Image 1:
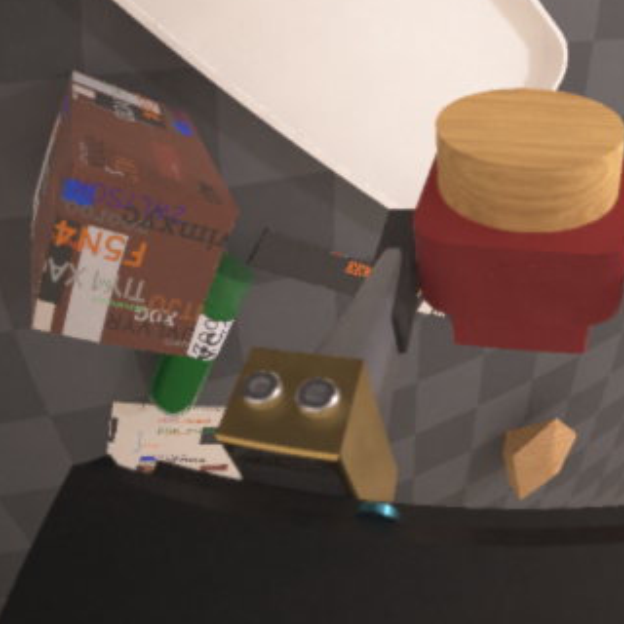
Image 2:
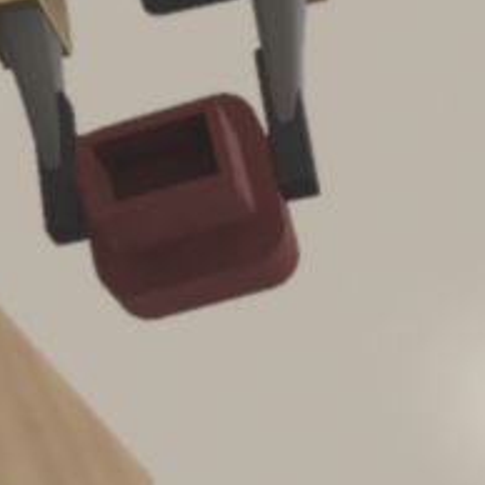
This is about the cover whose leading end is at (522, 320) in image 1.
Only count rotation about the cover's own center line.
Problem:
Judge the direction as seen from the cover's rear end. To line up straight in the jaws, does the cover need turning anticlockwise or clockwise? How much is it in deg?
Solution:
Anticlockwise, 4 deg
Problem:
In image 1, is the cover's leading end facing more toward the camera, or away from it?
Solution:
Away
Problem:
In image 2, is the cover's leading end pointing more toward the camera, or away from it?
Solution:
Toward
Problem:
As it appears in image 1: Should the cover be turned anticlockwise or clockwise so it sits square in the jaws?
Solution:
Anticlockwise
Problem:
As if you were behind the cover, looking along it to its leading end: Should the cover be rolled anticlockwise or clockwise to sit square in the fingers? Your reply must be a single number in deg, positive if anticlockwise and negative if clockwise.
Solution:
+4
